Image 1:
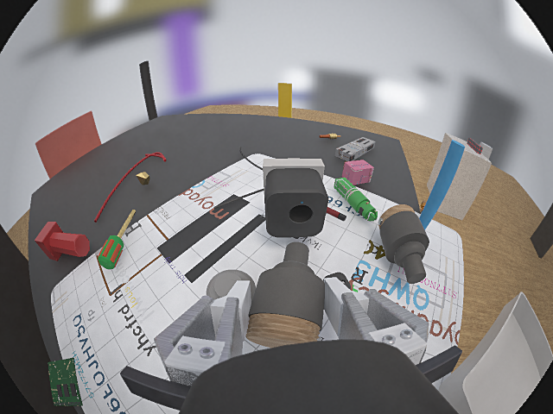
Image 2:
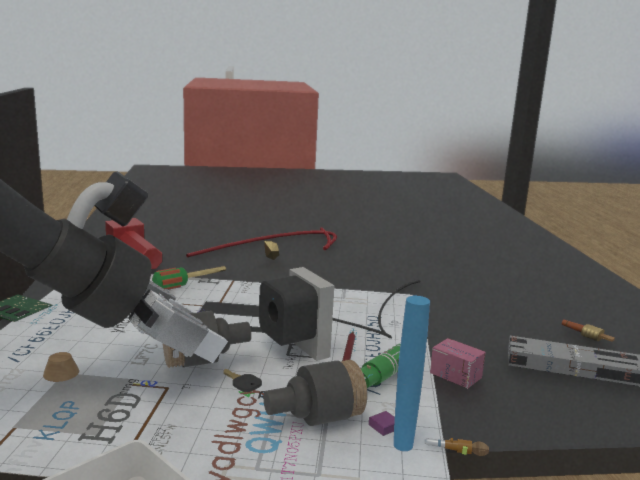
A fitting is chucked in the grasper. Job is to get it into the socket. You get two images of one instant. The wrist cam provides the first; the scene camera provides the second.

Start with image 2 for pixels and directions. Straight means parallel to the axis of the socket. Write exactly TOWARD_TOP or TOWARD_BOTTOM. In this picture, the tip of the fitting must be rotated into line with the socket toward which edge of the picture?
TOWARD_TOP
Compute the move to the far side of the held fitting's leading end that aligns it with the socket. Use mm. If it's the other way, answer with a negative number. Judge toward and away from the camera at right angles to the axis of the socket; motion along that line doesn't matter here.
-11.5
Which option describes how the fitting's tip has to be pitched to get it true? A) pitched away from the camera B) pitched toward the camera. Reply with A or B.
A
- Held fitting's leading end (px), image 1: x=297, y=249
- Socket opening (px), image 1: x=300, y=214
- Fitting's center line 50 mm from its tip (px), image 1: x=288, y=304
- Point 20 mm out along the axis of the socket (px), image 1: x=303, y=231
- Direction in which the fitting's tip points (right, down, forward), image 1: [0.19, -0.64, 0.75]
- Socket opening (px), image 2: x=272, y=311
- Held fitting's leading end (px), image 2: x=248, y=331
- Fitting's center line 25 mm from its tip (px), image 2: x=223, y=335
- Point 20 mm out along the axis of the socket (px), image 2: x=254, y=315
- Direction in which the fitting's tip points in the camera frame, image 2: [0.93, -0.08, 0.35]
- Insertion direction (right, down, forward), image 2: [0.84, -0.12, 0.53]
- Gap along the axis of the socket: 23.7 mm
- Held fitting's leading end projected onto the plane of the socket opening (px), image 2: x=270, y=326
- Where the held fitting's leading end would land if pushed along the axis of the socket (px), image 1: x=295, y=228
